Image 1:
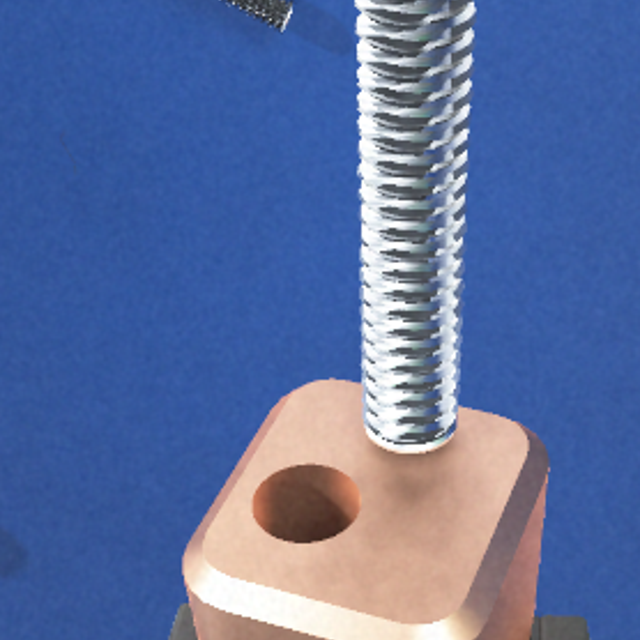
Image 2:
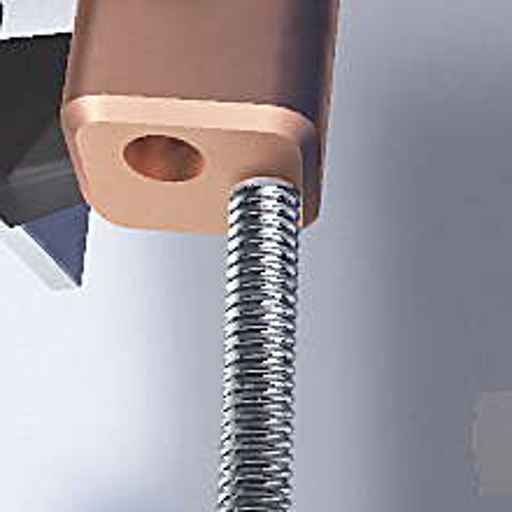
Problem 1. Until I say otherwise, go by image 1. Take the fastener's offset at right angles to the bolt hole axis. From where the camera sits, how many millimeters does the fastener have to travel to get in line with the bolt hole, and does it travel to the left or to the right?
8.8 mm, to the left
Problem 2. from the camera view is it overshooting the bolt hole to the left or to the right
to the right
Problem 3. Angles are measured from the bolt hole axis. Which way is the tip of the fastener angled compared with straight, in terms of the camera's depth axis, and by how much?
Toward the camera, 3°
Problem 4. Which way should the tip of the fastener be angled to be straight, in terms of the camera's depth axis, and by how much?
Away from the camera, 3°
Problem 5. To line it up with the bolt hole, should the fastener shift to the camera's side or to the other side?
the camera's side
